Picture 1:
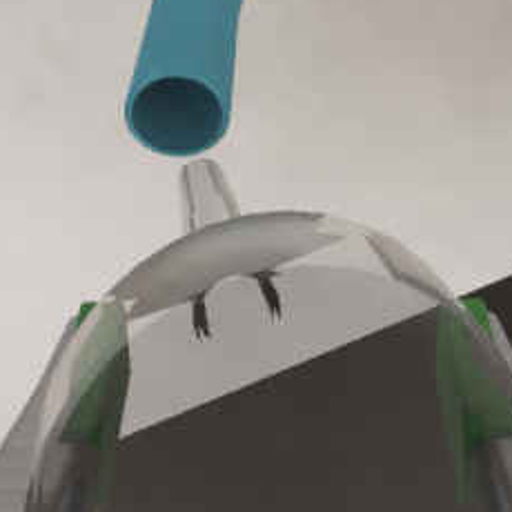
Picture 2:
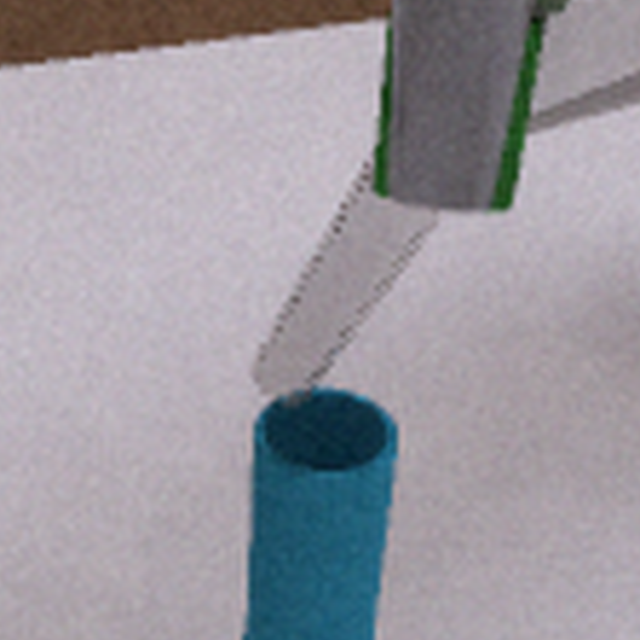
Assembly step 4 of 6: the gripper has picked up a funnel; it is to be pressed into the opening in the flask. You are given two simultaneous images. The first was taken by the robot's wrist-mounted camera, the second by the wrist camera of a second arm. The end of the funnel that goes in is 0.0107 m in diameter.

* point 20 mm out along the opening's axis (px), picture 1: [163, 190]
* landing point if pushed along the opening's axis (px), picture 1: [206, 138]
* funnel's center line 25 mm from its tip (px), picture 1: [216, 238]
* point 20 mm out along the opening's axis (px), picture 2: [335, 309]
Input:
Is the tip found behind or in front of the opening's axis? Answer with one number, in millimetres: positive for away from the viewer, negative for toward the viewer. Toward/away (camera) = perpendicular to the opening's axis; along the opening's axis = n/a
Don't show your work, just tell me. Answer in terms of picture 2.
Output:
-4.1
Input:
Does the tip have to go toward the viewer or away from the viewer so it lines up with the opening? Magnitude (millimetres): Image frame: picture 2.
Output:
4.1 mm away
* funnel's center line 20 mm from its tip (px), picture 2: [343, 282]
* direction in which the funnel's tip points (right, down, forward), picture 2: [-0.22, 0.49, 0.84]
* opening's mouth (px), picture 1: [177, 115]
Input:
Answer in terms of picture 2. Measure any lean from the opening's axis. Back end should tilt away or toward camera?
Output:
away
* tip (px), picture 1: [201, 182]
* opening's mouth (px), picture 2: [325, 430]
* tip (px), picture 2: [282, 376]
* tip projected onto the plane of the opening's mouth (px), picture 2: [278, 447]
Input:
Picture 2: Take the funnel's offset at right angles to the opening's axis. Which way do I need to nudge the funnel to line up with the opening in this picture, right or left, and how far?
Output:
Right, 6.2 mm
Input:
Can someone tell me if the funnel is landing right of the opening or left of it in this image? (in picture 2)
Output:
It's landing left of it.
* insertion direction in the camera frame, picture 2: [0.07, 0.75, 0.66]
